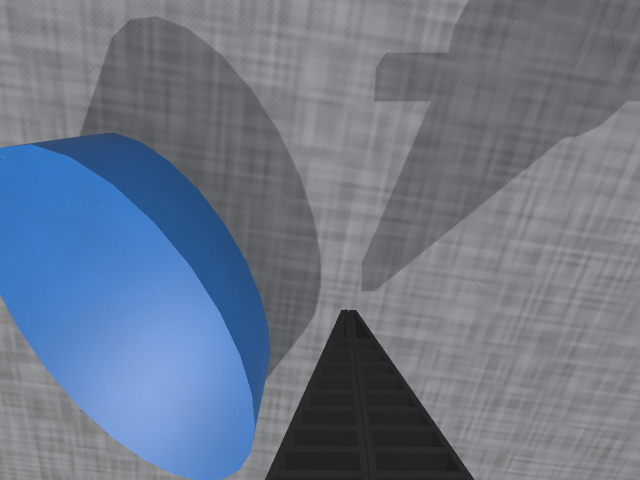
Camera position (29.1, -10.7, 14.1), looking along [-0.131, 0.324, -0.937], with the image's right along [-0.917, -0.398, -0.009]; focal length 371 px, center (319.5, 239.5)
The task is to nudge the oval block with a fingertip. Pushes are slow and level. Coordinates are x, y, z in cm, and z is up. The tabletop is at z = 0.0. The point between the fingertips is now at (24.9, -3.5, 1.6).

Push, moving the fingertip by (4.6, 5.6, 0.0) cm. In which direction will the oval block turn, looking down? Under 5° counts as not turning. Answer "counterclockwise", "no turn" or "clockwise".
clockwise

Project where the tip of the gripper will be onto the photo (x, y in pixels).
(194, 391)

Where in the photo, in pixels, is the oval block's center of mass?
(157, 309)

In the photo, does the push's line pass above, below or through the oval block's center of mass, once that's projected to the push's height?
Below it
